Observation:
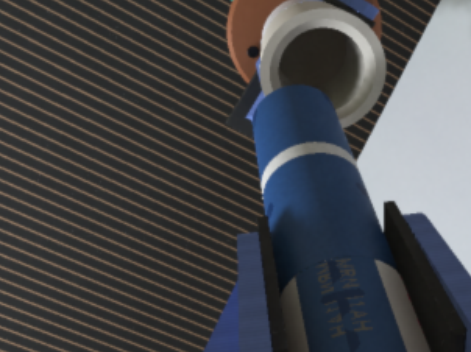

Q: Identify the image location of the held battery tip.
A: (293, 120)

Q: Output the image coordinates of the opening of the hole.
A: (322, 72)

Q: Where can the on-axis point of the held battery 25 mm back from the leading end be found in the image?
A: (314, 197)

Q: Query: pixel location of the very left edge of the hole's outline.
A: (278, 72)

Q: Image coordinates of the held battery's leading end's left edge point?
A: (252, 122)

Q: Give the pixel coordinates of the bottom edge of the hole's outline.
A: (320, 114)

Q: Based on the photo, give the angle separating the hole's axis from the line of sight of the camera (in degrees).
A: 12

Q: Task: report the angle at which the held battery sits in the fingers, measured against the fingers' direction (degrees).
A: 10

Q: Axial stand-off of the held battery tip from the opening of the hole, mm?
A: Hard to tell when looking along the axis: roughly 0 to 8 mm. A side view would help.

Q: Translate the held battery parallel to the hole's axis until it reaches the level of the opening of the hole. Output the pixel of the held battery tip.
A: (292, 115)

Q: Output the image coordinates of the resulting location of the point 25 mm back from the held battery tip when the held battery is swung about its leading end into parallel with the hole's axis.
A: (300, 158)

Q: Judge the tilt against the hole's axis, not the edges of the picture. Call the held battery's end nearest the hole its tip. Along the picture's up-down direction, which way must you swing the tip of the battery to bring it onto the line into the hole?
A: Downward

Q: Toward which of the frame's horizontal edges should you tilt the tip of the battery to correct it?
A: Toward the bottom edge

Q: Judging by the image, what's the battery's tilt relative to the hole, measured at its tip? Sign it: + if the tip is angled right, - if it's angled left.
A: -6°

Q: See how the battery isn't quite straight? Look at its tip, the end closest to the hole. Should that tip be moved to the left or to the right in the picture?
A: Right

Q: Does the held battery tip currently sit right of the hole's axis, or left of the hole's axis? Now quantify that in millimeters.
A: 6.3 mm left

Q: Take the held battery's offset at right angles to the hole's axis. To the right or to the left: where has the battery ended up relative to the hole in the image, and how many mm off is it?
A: To the left, 6.3 mm

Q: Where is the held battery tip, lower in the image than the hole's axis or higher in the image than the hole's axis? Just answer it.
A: lower

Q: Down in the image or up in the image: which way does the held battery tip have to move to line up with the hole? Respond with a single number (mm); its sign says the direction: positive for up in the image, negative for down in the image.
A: 9.8
